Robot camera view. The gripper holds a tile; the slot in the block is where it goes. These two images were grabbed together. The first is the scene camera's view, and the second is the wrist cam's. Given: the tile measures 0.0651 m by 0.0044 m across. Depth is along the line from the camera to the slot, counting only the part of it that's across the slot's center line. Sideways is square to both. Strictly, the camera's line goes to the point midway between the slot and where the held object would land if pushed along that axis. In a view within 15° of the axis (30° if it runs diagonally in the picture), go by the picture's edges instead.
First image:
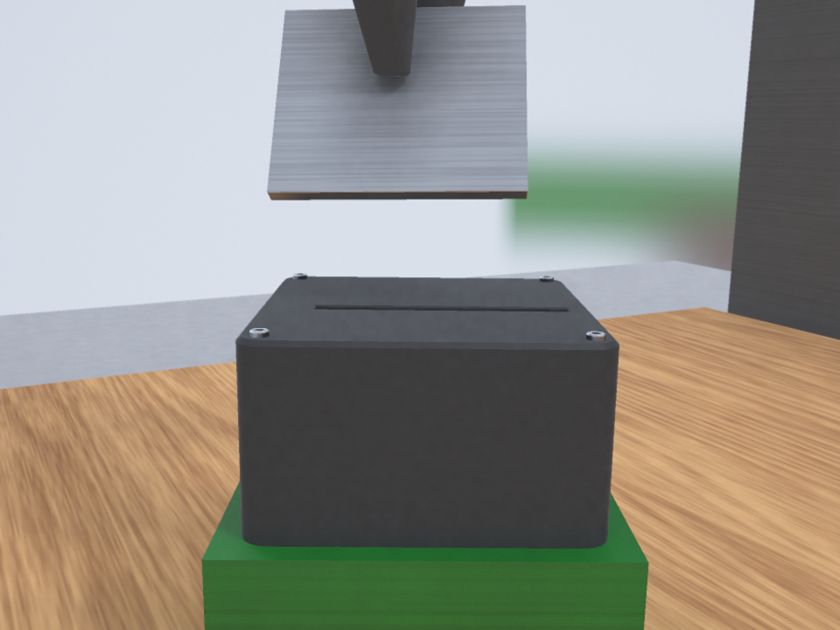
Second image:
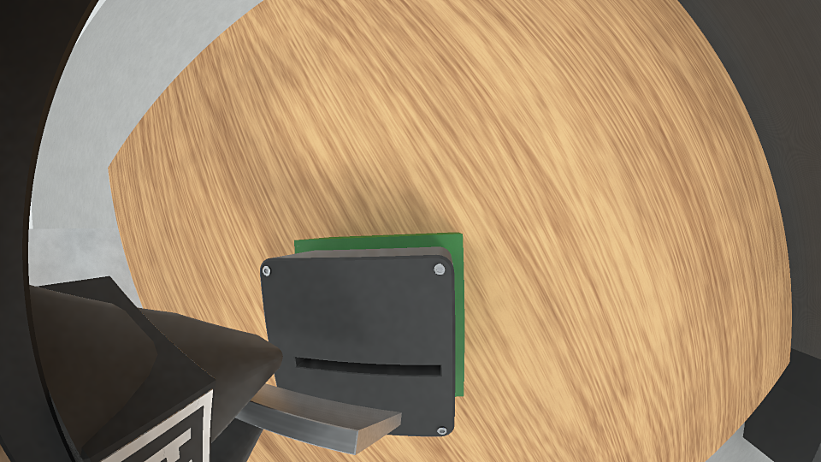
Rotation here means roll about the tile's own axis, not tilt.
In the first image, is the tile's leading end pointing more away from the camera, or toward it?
toward
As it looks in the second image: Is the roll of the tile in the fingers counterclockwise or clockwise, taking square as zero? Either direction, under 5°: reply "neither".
counterclockwise
